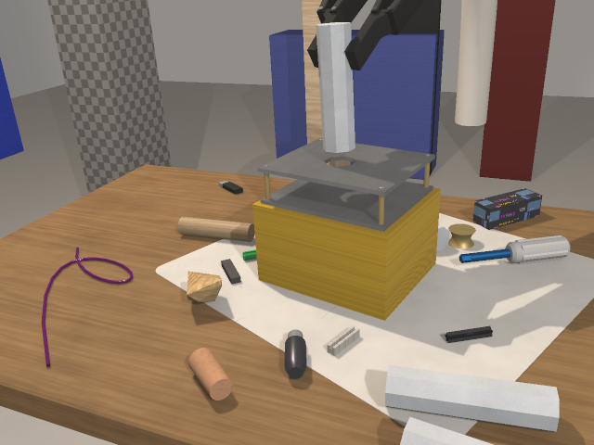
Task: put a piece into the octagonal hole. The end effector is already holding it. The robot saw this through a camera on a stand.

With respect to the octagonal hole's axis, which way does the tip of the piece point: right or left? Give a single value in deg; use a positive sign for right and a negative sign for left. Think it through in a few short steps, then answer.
Tip at x=339, y=148
50 mm back along its center line: x=336, y=96
If it were straight, that would be at x=338, y=96
The difference has a component of 1.8 px left
At about 1.07 px/mm, that's 1.8 / 1.07 = 1.7 mm
Its top leans asin(1.7 / 50) = 2° that way, so its tip points right
Final answer: 2

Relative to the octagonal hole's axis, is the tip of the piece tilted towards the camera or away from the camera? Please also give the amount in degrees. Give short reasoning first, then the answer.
If it were straight, the piece would be seen about 73° from end-on
It's seen about 74° from end-on
Its top leans 74 - 73 = 1° away from the camera, so its tip points towards the camera
Final answer: Towards, 1°
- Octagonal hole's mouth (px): x=340, y=161
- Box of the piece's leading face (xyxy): [323, 144, 354, 152]
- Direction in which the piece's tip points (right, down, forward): [0.07, 0.92, 0.38]
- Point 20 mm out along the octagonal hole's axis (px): x=339, y=141
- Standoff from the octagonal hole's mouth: 13.5 mm
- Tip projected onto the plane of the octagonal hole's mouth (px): x=339, y=161
